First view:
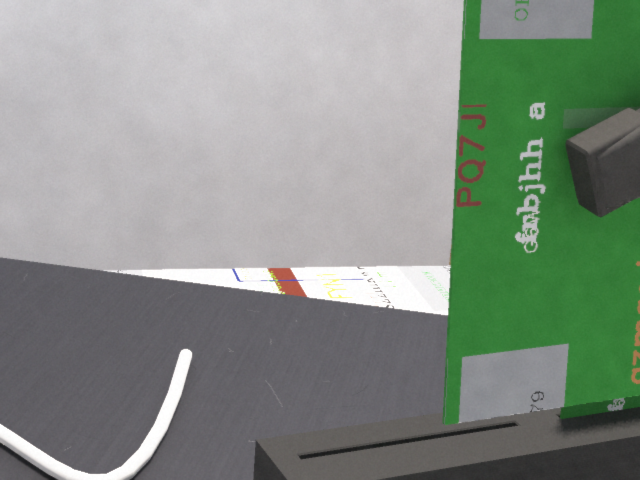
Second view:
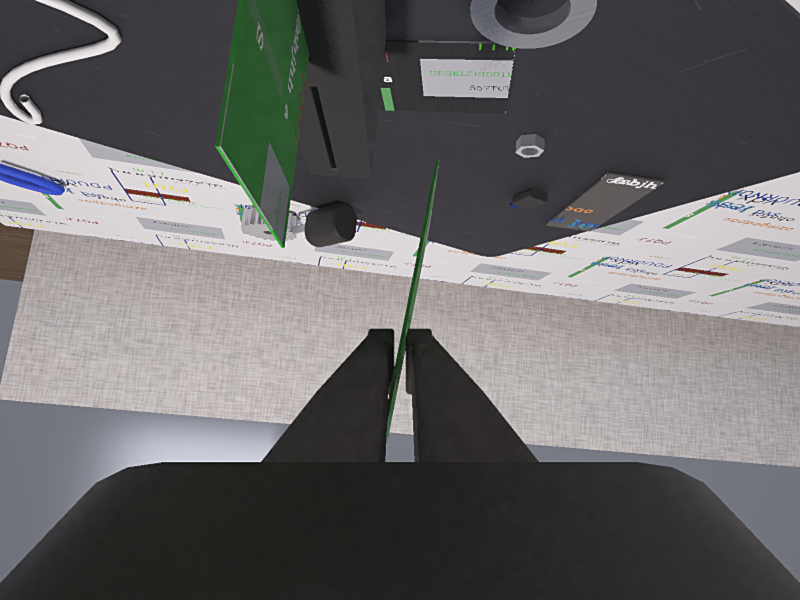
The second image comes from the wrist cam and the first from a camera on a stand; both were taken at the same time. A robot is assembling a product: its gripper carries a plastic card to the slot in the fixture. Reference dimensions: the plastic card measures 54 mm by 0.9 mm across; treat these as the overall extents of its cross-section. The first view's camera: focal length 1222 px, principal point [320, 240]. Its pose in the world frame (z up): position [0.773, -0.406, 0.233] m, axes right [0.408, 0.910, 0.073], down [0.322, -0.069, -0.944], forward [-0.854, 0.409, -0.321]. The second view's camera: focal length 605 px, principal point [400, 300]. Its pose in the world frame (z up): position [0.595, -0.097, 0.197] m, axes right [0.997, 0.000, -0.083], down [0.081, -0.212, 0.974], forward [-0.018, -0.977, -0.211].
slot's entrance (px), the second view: [325, 133]
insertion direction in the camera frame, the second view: [0.08, -0.97, 0.21]
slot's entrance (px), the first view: [412, 439]
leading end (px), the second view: [432, 198]
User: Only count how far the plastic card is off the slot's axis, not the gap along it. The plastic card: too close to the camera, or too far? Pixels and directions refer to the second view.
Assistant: Too close
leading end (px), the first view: [563, 406]
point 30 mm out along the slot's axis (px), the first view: [426, 314]
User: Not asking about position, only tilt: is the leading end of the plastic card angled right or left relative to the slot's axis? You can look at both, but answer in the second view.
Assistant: right
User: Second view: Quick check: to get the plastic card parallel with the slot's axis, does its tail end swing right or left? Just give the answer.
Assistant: right
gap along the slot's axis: 24 mm
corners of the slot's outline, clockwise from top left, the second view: [310, 87], [317, 88], [336, 168], [331, 168]
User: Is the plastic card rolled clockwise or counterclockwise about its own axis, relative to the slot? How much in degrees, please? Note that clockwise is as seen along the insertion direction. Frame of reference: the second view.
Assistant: 0 degrees
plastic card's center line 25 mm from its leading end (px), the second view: [416, 277]
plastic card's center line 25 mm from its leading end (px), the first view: [572, 282]
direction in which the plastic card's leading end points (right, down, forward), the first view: [-0.03, 0.97, 0.22]
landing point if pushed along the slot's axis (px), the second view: [437, 125]
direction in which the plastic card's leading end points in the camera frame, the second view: [0.19, -0.96, 0.21]
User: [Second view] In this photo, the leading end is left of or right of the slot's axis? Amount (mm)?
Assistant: 35 mm right
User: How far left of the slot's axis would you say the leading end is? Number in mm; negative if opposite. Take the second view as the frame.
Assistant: -35
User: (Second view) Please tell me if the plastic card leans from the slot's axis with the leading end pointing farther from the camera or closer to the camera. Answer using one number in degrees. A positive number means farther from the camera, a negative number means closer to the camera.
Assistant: -1
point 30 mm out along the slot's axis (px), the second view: [315, 220]
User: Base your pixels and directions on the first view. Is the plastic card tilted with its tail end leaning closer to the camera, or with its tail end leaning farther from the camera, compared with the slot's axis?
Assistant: farther
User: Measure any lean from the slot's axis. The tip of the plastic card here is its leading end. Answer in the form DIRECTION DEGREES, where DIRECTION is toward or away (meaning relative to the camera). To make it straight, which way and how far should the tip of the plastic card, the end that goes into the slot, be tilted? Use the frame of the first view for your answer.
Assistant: away 5
